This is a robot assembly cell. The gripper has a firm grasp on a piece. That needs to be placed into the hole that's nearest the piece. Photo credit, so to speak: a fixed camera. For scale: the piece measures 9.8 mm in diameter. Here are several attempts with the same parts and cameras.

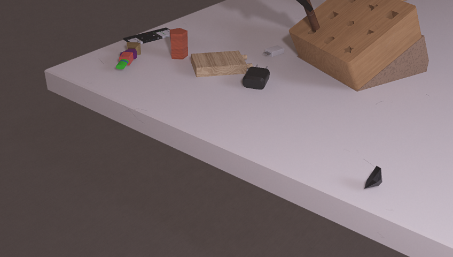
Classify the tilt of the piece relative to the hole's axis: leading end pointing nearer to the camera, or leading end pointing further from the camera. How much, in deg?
Nearer, 4.8°
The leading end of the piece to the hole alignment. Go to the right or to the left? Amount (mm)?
Left, 6 mm
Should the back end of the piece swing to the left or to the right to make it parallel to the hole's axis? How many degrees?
Right, 1.0°
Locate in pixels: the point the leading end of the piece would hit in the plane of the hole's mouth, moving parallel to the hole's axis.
(316, 29)
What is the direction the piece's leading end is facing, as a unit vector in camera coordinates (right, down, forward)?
[0.41, 0.69, 0.59]
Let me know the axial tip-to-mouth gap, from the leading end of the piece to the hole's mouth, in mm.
1 mm

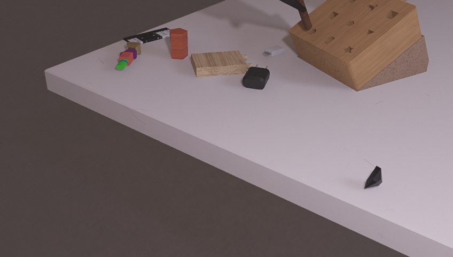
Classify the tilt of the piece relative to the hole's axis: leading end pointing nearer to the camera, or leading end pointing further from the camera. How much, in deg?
Further, 2.8°
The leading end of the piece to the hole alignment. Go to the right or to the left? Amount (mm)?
Right, 2 mm
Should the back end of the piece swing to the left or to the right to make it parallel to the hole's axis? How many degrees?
Left, 0.8°
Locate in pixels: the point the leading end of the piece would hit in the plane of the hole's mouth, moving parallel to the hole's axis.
(310, 32)
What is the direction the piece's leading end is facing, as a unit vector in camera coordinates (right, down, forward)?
[0.37, 0.61, 0.70]
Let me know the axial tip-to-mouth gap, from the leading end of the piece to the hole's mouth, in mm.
8 mm

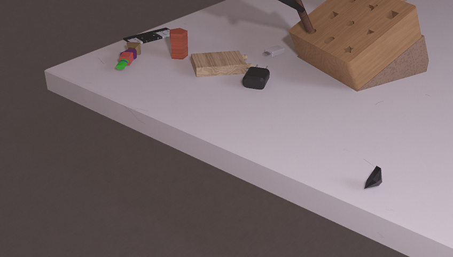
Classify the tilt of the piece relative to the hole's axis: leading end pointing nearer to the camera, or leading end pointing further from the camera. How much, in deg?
Nearer, 14.5°
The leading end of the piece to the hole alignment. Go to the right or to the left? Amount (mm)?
Right, 2 mm
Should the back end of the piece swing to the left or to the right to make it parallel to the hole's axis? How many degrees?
Right, 2.9°
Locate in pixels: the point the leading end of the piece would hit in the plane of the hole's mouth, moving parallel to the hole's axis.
(310, 32)
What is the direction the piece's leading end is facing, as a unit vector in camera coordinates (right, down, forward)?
[0.44, 0.78, 0.45]
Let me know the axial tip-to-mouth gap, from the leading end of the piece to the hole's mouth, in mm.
4 mm
